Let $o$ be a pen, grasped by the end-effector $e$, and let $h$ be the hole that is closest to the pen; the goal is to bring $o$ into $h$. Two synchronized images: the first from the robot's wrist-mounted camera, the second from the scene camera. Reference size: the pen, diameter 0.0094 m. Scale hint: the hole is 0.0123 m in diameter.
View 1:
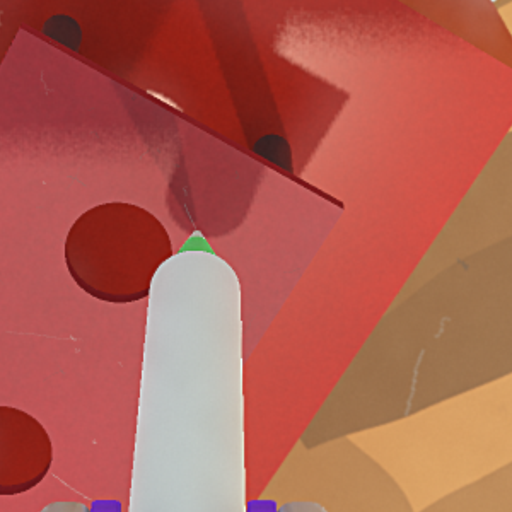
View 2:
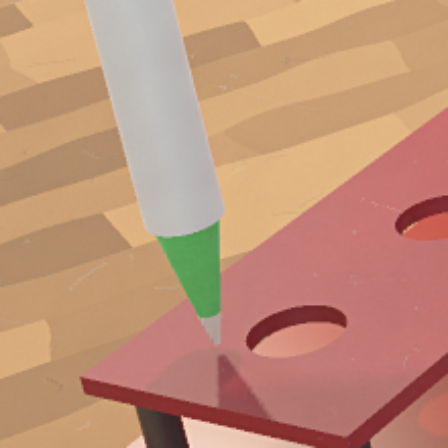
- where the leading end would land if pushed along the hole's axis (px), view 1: x=197, y=230
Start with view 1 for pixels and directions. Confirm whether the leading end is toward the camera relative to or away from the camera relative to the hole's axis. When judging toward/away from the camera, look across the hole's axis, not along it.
toward
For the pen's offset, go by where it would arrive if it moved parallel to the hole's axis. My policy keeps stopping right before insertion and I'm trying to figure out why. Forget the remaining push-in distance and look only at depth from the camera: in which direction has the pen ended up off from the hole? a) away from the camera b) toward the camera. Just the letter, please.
b
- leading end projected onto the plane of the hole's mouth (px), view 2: x=219, y=350
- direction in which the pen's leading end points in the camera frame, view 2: [0.16, 0.88, 0.45]
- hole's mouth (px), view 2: x=296, y=330
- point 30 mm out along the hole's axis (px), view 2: x=241, y=103
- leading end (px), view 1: x=197, y=234
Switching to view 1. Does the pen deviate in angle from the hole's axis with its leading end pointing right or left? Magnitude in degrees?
0.0°
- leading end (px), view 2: x=217, y=342
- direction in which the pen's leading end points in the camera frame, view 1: [0.00, -0.48, 0.88]
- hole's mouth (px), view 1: x=118, y=253
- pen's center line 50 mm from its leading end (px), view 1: x=189, y=442
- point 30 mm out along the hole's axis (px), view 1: x=102, y=366
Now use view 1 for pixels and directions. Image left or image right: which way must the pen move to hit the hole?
Image left
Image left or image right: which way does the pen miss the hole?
Image right
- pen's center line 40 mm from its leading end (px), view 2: x=137, y=34
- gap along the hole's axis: 1.1 mm
